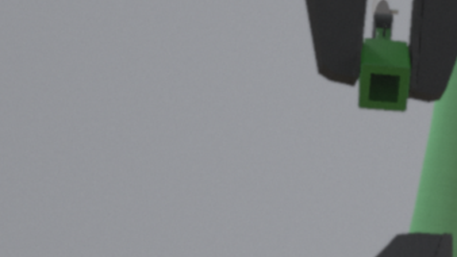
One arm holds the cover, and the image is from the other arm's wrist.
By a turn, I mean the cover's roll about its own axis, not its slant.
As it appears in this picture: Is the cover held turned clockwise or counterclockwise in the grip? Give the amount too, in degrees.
counterclockwise, 10°
